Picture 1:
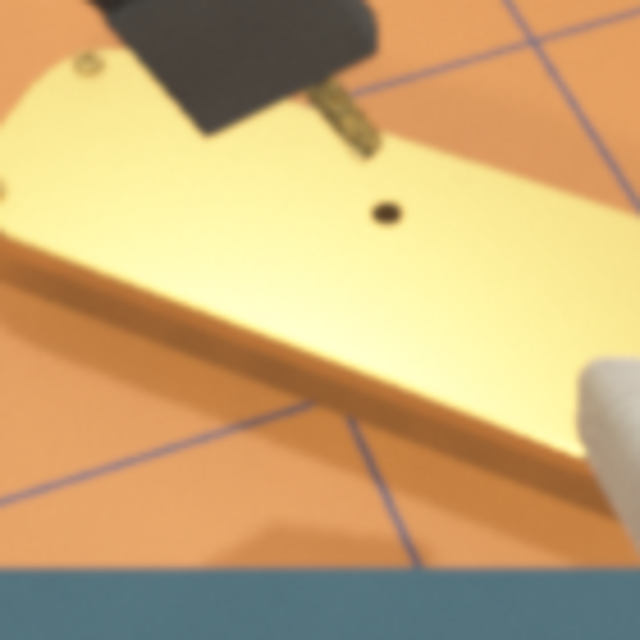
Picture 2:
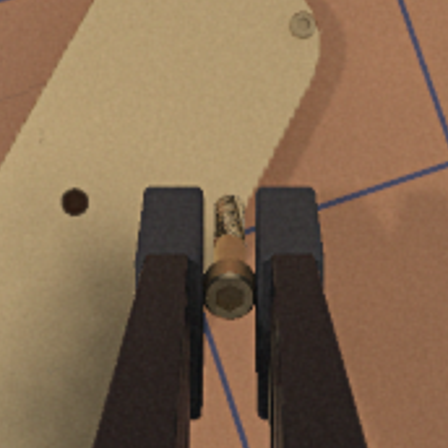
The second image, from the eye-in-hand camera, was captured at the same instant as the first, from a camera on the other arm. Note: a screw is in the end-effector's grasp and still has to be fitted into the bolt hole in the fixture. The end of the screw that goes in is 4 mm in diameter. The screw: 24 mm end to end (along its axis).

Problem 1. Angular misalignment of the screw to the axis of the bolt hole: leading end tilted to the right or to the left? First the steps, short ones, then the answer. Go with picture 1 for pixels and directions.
Leading end at [369, 149]
10 mm back along its center line: [320, 87]
If it were straight, that would be at [368, 83]
The difference has a component of 48.2 px to the left
At about 9.63 px/mm, that's 48.2 / 9.63 = 5.0 mm
Its rear end leans asin(5.0 / 10) = 30° that way, so its leading end points to the right
So: right
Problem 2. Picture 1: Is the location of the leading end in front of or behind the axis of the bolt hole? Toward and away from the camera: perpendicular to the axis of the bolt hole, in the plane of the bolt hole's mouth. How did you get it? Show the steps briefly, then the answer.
Leading end at [369, 149], bolt hole at [387, 213]
Gap along the axis ≈ 33.6 mm
Pushed straight in, it lands at [370, 338]
Its miss has a component of 124.4 px toward the viewer
Scale that way ≈ 6.29 px/mm
Offset = 124.4 / 6.29 = 19.8 mm
So: in front
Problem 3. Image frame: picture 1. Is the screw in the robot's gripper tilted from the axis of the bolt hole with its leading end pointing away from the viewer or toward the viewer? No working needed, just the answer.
toward
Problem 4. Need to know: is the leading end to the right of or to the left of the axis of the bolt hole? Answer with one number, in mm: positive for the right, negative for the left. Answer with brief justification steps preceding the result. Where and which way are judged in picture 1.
Leading end at [369, 149], bolt hole at [387, 213]
Gap along the axis ≈ 33.6 mm
Pushed straight in, it lands at [370, 338]
Its miss has a component of 16.7 px to the left
Scale that way ≈ 8.12 px/mm
Offset = 16.7 / 8.12 = 2.1 mm
So: -2.1
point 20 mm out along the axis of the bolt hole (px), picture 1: [387, 103]
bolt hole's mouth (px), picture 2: [74, 202]
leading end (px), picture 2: [229, 206]
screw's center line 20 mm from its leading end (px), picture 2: [229, 279]
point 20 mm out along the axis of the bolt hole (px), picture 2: [77, 190]
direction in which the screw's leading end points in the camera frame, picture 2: [0.00, -0.37, 0.93]
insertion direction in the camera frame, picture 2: [-0.12, 0.13, 0.98]
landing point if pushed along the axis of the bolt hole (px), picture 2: [203, 222]
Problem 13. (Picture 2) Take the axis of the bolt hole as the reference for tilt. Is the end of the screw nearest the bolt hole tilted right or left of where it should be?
right
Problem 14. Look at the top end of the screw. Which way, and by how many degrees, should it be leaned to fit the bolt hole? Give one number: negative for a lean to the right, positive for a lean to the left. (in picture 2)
-6°
